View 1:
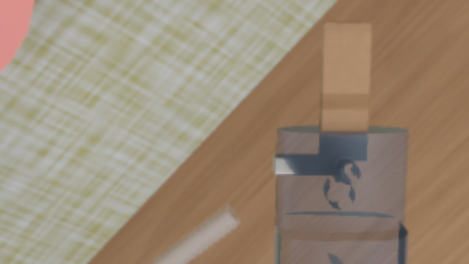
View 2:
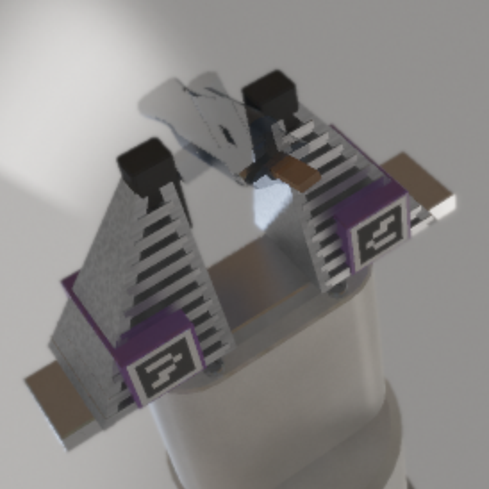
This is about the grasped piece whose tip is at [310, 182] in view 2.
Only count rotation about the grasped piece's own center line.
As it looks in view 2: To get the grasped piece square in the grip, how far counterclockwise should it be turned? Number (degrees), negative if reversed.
-7

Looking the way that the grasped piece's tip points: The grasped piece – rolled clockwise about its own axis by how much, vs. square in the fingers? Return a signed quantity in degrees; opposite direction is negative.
7

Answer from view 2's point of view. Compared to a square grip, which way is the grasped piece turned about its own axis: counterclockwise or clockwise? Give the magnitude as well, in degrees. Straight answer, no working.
Counterclockwise, 7 degrees
